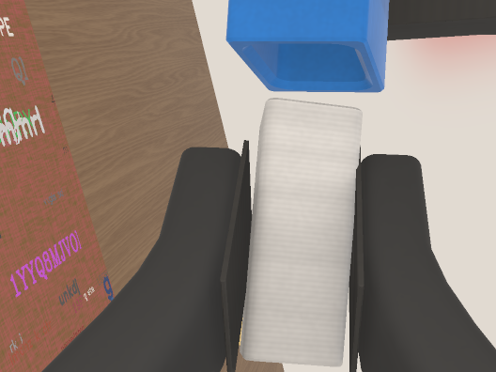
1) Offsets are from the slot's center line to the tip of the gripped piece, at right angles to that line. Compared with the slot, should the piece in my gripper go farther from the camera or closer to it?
It should go farther from the camera.
